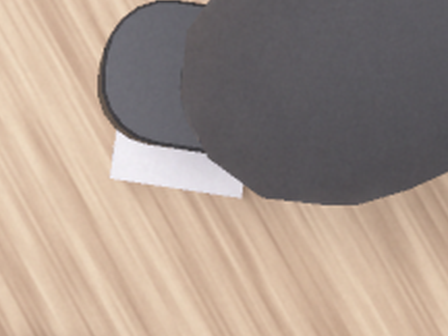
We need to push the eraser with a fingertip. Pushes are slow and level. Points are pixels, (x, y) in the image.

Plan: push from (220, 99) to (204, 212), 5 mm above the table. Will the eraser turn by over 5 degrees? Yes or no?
Yes
